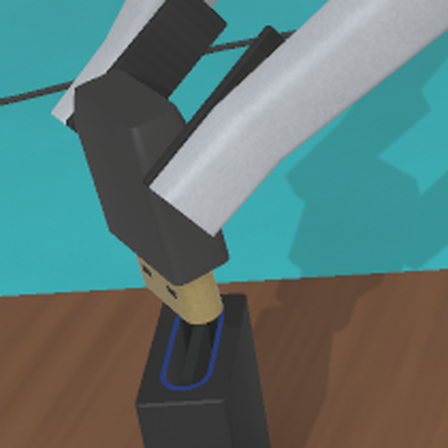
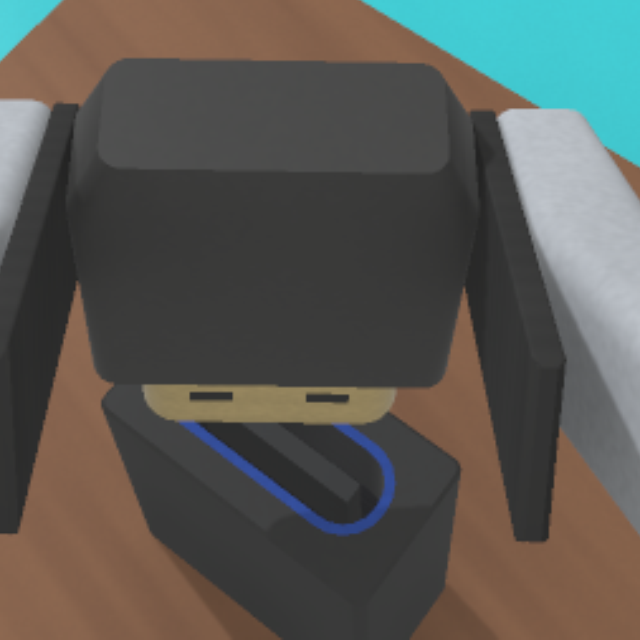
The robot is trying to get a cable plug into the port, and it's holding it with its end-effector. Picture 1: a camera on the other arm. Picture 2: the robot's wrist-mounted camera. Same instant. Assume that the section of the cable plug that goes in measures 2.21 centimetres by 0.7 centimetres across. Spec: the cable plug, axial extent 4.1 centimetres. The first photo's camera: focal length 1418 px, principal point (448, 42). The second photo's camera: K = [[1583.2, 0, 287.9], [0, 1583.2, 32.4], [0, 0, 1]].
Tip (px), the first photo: (183, 295)
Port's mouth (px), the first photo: (193, 345)
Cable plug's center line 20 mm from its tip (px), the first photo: (155, 203)
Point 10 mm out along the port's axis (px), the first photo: (185, 301)
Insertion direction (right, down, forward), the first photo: [0.07, 0.89, 0.45]
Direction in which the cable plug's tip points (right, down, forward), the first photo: [0.16, 0.88, 0.44]
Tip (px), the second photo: (269, 386)
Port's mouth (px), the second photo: (277, 434)
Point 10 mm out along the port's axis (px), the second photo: (272, 394)
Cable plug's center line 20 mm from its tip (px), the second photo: (271, 272)
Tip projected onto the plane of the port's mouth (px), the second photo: (276, 432)
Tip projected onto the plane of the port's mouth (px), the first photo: (192, 346)
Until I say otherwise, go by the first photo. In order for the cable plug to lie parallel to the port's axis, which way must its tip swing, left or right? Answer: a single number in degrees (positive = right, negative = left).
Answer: -5.1
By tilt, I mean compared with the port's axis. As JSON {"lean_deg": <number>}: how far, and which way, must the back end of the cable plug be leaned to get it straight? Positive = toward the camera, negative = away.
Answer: {"lean_deg": 1.6}
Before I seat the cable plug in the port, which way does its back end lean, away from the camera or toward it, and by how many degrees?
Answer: Away from the camera, by 1.6 degrees.
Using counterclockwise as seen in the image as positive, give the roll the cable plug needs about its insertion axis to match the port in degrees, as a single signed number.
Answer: -37.5
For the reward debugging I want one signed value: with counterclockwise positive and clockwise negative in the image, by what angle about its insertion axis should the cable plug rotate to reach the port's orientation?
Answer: -37.5°
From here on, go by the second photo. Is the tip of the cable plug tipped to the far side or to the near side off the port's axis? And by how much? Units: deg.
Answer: 3.6 degrees to the near side
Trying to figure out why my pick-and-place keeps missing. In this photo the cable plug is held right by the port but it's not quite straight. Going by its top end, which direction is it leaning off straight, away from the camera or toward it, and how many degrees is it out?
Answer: Away from the camera, 3.6°
